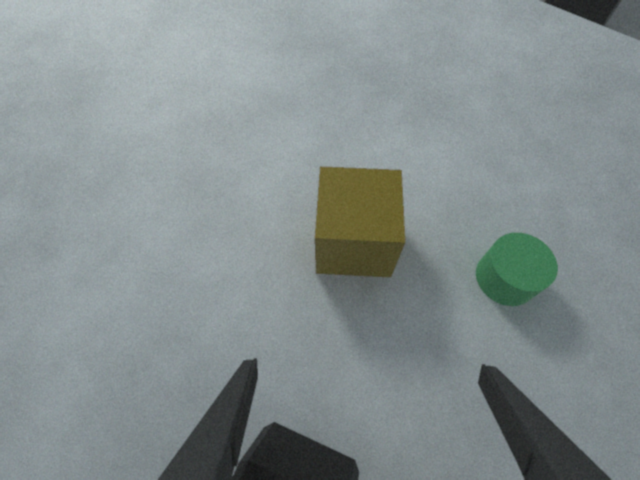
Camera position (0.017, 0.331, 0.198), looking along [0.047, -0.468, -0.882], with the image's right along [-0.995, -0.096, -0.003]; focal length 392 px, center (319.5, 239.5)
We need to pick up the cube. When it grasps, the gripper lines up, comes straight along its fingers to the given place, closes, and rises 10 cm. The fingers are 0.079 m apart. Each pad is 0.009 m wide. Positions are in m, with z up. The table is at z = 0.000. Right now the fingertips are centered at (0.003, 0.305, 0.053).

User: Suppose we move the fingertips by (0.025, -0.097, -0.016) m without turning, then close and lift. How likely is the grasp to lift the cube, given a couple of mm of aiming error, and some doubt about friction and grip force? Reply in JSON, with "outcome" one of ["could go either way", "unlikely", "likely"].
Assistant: {"outcome": "could go either way"}

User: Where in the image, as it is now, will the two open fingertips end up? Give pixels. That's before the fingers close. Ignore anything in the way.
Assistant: (247, 173) and (401, 176)

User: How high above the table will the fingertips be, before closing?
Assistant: 0.037 m
